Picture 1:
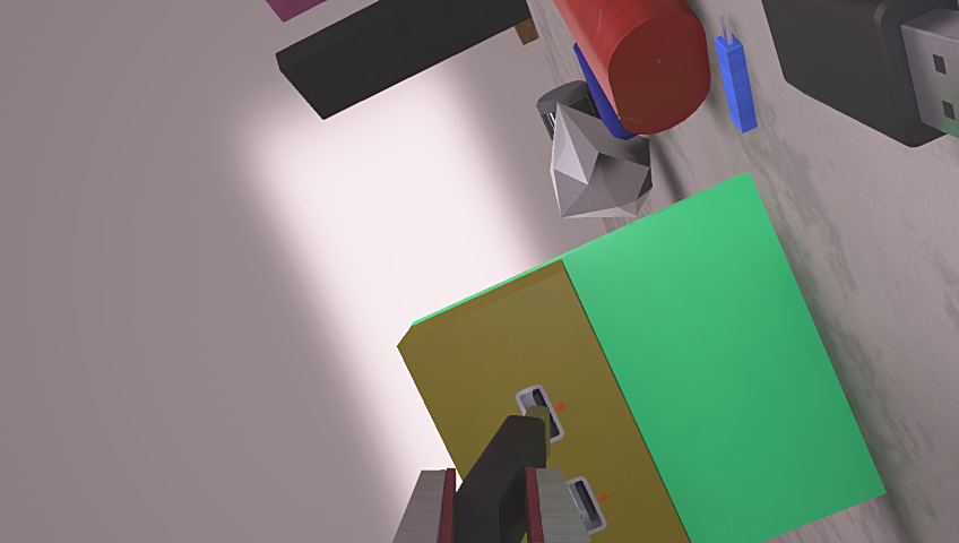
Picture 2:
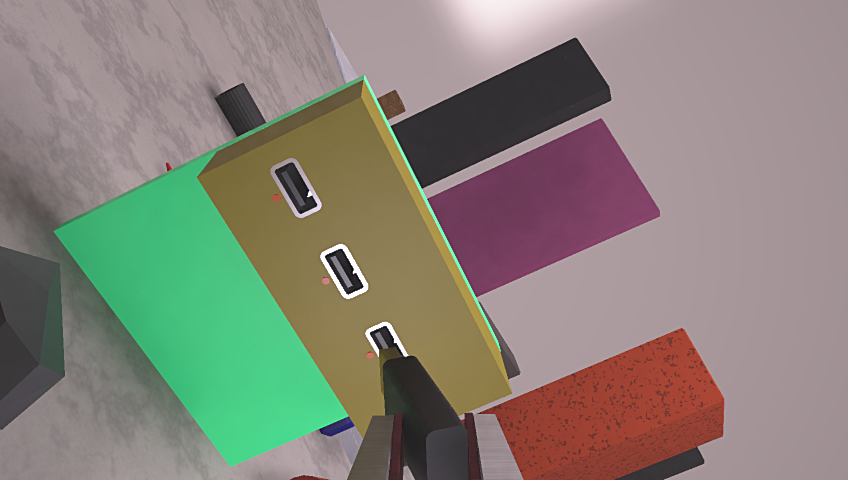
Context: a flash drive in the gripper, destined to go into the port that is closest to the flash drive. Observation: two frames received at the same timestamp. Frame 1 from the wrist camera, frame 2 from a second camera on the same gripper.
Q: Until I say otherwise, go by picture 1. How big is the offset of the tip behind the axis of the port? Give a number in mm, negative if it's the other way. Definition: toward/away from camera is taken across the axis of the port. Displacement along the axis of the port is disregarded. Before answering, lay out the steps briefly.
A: Picture 1: tip at (540, 430), port at (539, 415)
Picture 2: tip at (388, 369), port at (388, 346)
Let g be the gap along the axis, d the offset away from picture 1's camera, and s the offset to the right in picture 1
s ≈ 0.1 mm
In picture 1 it looks 3.3 mm out along the axis: 0.31 g + 0.95 d = 3.3
In picture 2 it looks 5.7 mm out along the axis: 0.52 g - 0.85 d + 0.04 s = 5.7
Solving: g = 10.8 mm, d = -0.1 mm
Final answer: -0.1
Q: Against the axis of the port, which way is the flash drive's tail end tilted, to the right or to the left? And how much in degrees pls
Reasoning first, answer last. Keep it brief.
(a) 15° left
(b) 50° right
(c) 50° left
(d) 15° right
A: Tip at (540, 430)
30 mm back along its center line: (501, 496)
If it were straight, that would be at (541, 483)
The difference has a component of 40.4 px to the left
At about 5.21 px/mm, that's 40.4 / 5.21 = 7.8 mm
Its tail end leans asin(7.8 / 30) = 15° that way, so its tip points to the right
Final answer: a
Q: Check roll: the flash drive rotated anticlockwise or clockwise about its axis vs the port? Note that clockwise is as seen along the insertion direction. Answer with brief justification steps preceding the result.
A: Across its tip, its midline runs from (530, 429) to (550, 431)
Matched to the port, that would run from (531, 432) to (549, 427)
So it's rolled about 24° clockwise
Final answer: clockwise
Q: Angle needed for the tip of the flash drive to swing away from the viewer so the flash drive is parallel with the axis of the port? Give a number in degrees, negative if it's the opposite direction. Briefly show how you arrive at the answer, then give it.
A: Tip at (540, 430)
30 mm back along its center line: (501, 496)
If it were straight, that would be at (541, 483)
The difference has a component of 15.9 px away from the viewer
At about 4.96 px/mm, that's 15.9 / 4.96 = 3.2 mm
Its tail end leans asin(3.2 / 30) = 6° that way, so its tip points toward the viewer
Final answer: 6
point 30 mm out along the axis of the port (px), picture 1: (541, 462)
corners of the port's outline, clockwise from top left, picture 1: (518, 396), (538, 387), (560, 434), (540, 442)
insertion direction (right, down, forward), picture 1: [0.07, -0.14, 0.99]
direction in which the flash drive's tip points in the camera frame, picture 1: [0.32, -0.25, 0.92]
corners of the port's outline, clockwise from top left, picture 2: (368, 332), (386, 324), (407, 361), (389, 368)
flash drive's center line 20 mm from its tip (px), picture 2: (410, 406)
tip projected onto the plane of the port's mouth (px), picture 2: (387, 347)
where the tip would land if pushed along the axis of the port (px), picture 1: (540, 415)
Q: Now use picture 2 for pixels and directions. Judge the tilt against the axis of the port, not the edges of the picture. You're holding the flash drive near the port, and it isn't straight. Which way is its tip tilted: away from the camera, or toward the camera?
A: away
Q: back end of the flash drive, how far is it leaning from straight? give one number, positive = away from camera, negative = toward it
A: -7°
